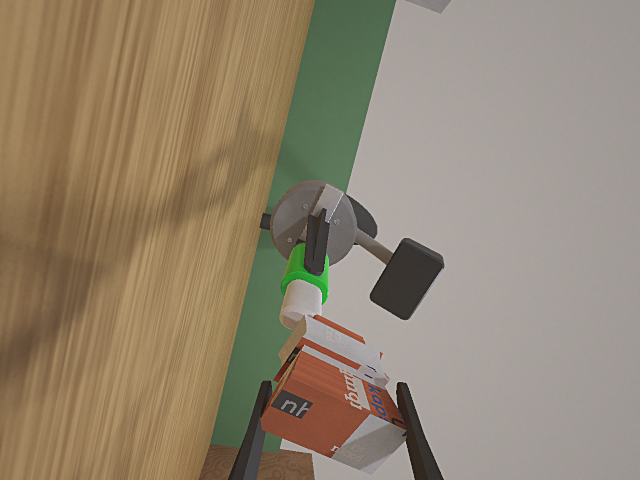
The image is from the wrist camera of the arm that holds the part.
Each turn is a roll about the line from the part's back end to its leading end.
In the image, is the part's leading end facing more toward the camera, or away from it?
Away

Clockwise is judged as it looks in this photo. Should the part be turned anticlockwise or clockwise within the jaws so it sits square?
Anticlockwise

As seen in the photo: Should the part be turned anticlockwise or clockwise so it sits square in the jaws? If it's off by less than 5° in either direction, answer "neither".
Anticlockwise

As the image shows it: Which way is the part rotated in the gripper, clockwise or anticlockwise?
Clockwise
